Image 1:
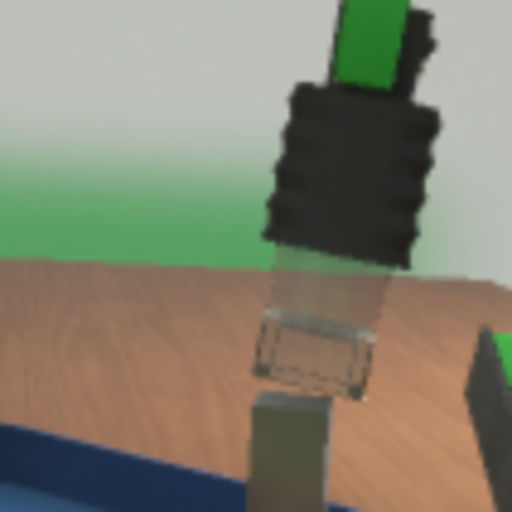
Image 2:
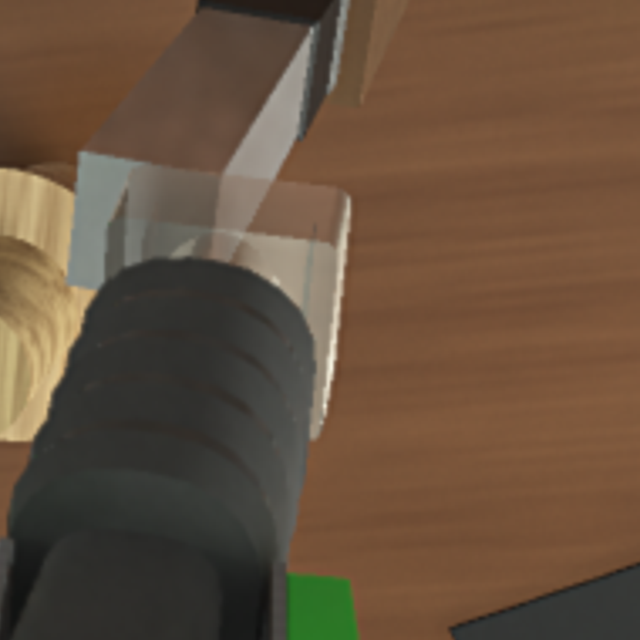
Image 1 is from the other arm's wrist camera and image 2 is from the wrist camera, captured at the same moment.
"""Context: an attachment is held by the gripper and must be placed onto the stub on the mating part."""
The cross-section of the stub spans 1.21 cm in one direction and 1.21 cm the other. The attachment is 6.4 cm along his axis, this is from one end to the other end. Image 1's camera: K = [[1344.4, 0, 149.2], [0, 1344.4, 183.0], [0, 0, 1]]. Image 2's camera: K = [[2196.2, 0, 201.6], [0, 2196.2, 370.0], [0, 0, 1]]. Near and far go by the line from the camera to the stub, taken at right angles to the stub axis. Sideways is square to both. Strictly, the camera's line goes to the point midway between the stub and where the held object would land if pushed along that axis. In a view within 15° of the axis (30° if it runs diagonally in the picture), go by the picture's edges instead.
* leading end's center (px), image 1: (308, 381)
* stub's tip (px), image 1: (293, 400)
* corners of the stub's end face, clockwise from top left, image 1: (260, 389), (334, 397), (329, 412), (252, 405)
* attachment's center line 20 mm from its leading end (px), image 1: (332, 264)
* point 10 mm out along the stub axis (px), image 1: (297, 339)
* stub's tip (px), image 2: (142, 231)
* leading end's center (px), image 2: (233, 273)
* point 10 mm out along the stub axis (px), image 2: (115, 271)
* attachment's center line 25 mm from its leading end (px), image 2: (186, 430)
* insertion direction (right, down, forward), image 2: [0.19, -0.37, 0.91]
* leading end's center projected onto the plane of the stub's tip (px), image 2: (236, 266)
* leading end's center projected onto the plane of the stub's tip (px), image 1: (307, 391)

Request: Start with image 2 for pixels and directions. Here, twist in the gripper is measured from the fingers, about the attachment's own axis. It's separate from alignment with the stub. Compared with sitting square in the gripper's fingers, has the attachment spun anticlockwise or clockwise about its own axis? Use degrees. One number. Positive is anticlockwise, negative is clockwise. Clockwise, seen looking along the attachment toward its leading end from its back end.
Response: 2

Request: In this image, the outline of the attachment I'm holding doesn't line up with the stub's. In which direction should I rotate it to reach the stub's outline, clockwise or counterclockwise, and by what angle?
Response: Clockwise, 2°.

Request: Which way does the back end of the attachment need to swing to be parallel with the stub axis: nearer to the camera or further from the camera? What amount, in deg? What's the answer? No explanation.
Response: 6° nearer

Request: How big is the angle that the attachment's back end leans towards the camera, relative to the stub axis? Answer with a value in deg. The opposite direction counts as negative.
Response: -6

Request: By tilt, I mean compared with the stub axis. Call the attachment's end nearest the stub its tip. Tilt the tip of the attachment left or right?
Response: Right

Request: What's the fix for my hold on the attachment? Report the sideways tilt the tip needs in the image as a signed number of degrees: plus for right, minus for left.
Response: 6°
